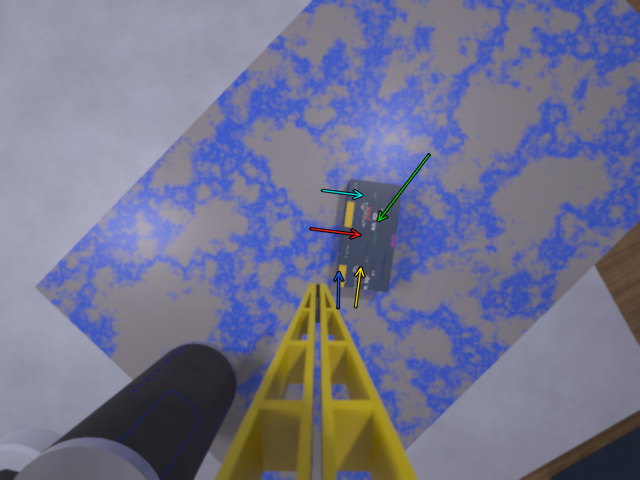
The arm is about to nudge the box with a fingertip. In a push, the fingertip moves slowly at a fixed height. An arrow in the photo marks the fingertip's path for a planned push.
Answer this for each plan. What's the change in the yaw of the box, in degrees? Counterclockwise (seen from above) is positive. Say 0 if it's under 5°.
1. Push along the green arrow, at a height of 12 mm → 15
